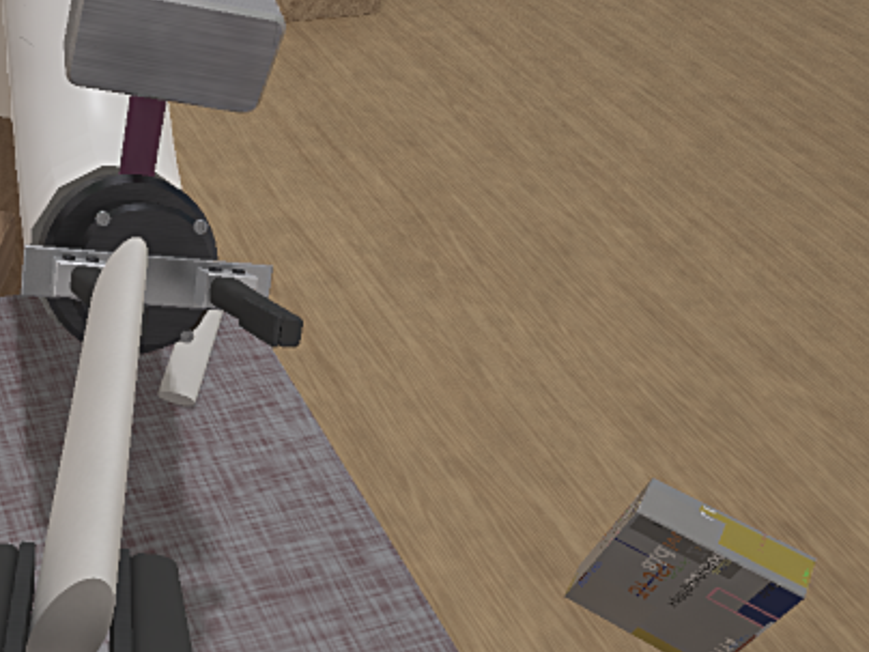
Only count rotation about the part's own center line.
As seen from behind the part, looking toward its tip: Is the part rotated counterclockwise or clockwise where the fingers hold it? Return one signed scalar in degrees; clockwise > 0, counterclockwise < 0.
18
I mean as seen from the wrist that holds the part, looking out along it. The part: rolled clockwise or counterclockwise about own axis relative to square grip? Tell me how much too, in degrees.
18 degrees clockwise
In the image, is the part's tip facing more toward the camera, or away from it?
Away
